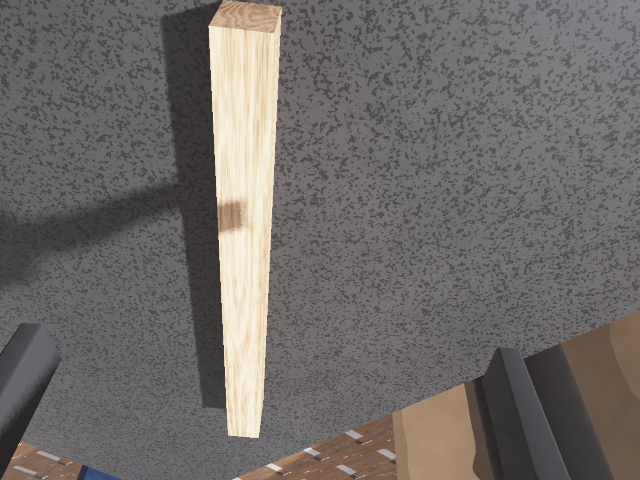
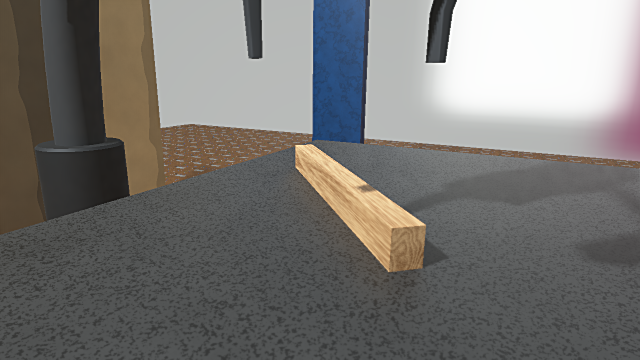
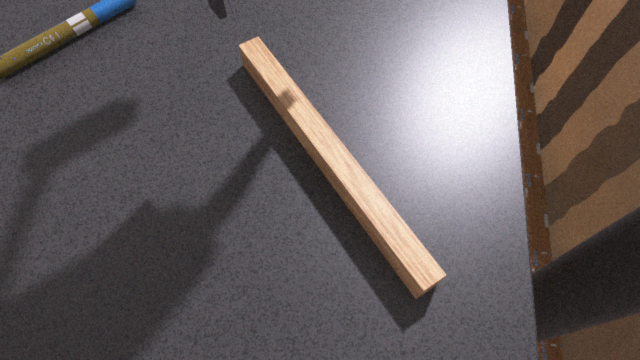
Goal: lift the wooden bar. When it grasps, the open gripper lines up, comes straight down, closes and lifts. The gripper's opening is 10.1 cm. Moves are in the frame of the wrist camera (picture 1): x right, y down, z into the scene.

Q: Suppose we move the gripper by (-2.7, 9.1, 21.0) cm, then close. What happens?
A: It's held firmly, and lifts cleanly.

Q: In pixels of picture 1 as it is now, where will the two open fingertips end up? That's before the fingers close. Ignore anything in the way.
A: (183, 415) and (338, 423)

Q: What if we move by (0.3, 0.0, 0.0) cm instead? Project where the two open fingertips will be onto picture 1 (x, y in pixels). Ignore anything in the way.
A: (67, 342) and (503, 365)

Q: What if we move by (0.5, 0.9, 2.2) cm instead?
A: (114, 359) and (481, 378)
